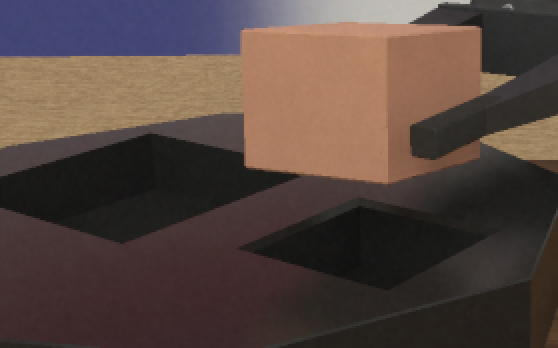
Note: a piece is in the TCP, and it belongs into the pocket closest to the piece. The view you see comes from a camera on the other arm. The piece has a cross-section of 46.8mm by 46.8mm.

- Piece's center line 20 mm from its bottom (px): (364, 92)
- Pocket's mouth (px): (371, 238)
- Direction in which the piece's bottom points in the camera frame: [0.00, 0.98, 0.21]
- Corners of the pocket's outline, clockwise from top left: (246, 247), (359, 199), (492, 230), (386, 286)
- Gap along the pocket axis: 20 mm
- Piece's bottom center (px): (365, 164)
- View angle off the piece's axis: 80°
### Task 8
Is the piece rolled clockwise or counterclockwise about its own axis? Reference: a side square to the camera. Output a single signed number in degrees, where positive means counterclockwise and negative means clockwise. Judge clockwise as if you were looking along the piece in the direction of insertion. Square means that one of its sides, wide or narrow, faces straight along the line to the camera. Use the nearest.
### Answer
-35
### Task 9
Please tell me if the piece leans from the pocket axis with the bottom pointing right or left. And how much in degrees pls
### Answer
1° left
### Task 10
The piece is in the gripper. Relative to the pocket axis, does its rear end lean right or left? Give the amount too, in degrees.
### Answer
1° right
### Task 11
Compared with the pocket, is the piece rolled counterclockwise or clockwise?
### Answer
Counterclockwise
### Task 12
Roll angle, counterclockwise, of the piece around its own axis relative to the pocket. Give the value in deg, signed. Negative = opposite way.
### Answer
4
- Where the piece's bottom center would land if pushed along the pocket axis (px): (368, 232)
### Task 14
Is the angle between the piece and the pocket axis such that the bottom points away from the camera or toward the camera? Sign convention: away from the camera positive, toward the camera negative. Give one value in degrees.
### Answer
-7
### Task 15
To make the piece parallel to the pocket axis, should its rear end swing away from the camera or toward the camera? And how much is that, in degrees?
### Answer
7° toward
